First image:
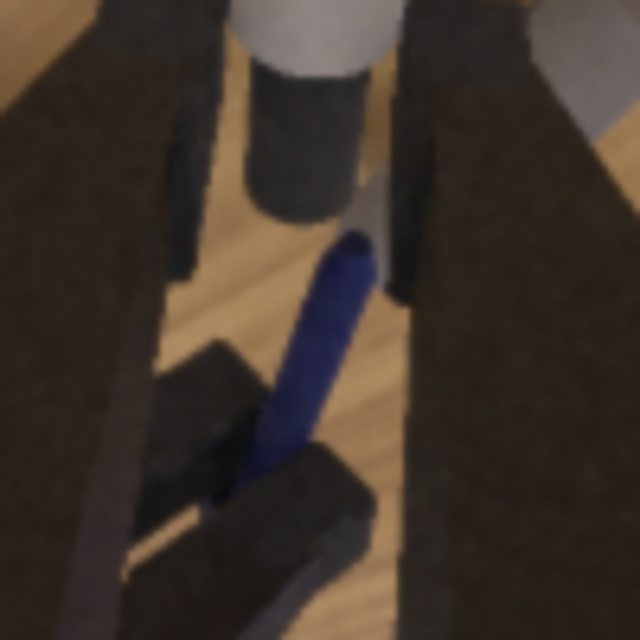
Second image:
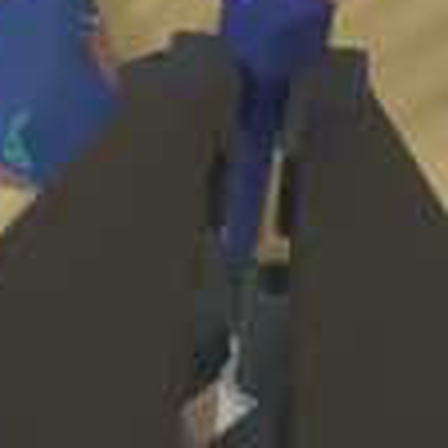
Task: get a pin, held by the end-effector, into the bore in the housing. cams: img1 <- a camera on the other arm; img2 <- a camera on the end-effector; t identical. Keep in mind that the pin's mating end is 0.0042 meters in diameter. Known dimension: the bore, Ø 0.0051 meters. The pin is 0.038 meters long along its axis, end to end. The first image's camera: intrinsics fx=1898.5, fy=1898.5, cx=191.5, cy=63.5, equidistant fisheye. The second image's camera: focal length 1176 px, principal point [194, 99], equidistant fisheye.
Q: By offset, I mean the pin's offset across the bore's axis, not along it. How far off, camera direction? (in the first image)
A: 3 mm too close to the camera.

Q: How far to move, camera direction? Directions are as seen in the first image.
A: 3 mm away from the camera.

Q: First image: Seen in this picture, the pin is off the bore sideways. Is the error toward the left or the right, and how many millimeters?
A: Toward the right, 4 mm

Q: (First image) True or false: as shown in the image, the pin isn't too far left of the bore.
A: True

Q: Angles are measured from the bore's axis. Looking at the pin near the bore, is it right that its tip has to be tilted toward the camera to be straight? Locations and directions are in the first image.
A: Yes

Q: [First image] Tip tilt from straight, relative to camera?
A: 6.5° away from the camera.

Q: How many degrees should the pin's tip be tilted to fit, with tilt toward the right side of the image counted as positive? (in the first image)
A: -9.2°
